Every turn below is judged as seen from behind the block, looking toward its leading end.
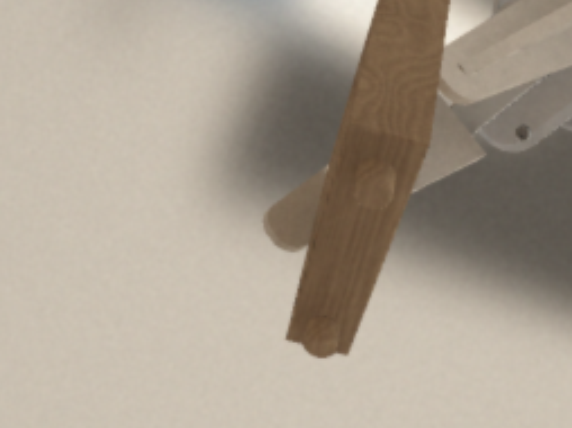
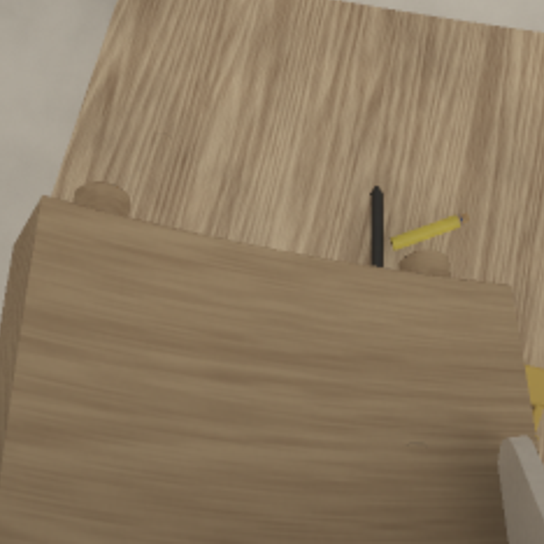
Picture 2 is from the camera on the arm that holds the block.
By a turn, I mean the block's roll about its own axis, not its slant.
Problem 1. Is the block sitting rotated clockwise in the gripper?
yes
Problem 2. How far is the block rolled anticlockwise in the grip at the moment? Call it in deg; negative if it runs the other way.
-24
